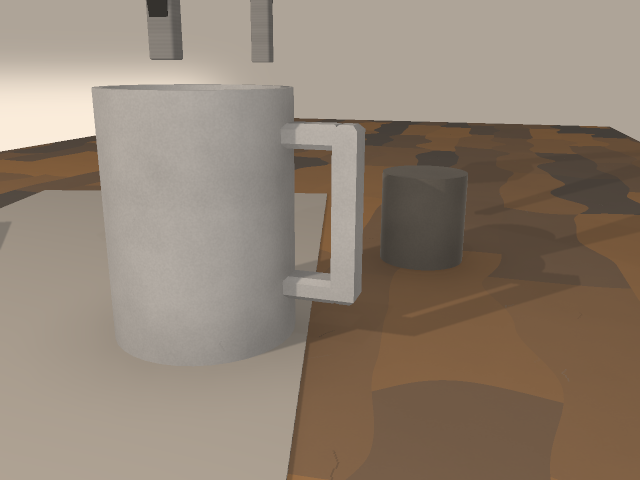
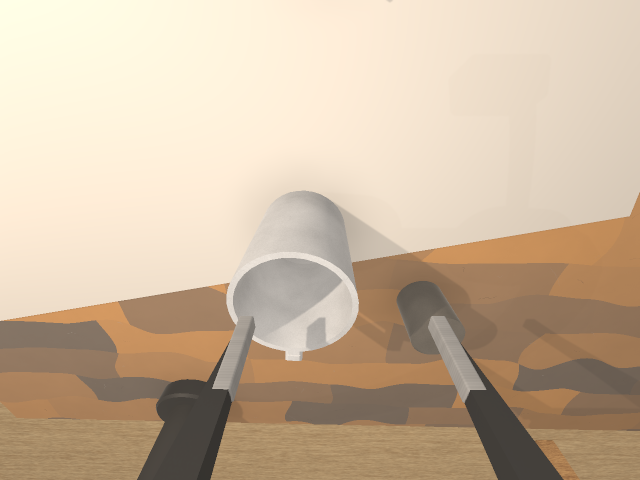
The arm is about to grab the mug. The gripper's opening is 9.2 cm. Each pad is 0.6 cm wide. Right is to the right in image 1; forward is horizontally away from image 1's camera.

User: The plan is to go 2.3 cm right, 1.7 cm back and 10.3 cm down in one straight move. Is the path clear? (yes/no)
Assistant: no
